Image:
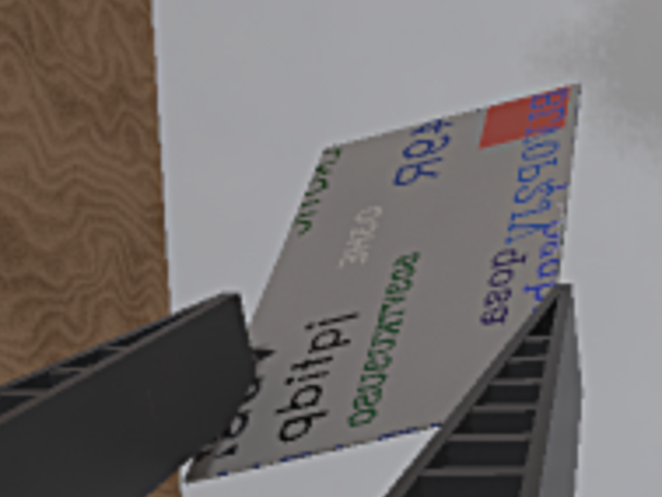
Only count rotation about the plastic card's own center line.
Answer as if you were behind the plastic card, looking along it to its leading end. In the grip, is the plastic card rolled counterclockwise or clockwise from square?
Counterclockwise
